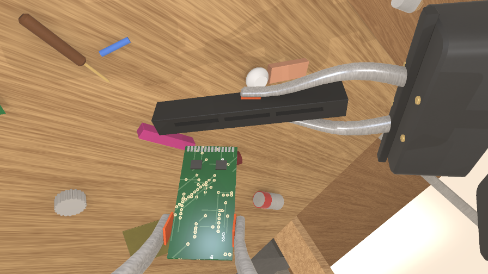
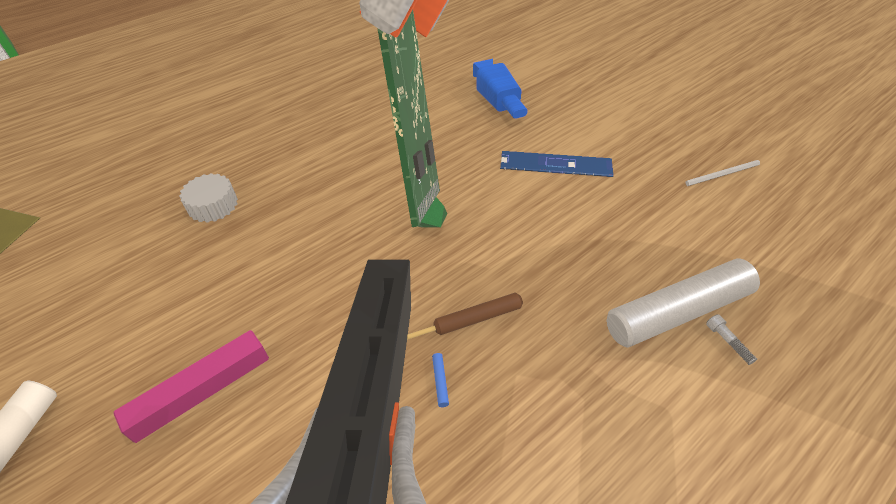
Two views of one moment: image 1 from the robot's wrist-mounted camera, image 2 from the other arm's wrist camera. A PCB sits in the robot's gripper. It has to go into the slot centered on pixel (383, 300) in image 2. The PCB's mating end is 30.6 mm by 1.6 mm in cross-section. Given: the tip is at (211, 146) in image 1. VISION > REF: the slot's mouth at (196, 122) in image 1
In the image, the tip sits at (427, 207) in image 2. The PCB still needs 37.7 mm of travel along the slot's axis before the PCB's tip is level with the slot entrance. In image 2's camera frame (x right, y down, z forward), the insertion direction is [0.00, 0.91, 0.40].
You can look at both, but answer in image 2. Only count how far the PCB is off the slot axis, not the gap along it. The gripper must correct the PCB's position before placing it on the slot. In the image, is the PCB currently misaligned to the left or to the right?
To the right
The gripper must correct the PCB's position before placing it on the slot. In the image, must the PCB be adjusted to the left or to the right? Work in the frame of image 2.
To the left
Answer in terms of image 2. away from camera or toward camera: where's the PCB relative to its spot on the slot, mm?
toward camera, 19.4 mm
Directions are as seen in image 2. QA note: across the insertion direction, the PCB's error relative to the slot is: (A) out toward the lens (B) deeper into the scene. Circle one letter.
A
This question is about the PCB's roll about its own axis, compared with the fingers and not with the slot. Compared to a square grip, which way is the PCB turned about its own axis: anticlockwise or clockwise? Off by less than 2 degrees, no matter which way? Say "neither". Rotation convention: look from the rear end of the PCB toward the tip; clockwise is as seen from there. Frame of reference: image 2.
neither
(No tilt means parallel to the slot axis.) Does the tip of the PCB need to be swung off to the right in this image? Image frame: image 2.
No.
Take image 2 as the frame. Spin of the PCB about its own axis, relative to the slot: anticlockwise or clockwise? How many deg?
8.5 degrees clockwise
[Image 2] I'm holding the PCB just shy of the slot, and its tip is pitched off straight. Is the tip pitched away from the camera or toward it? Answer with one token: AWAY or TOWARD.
TOWARD
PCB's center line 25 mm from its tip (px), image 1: (207, 186)
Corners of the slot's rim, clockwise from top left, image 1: (173, 123), (217, 118), (219, 121), (175, 126)
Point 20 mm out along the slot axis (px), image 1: (193, 143)
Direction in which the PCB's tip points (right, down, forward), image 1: [0.03, -0.83, 0.55]
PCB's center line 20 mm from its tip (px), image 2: (415, 129)
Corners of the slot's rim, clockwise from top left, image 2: (383, 277), (394, 277), (383, 328), (370, 328)
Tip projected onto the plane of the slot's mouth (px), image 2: (429, 331)
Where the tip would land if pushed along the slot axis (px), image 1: (216, 104)
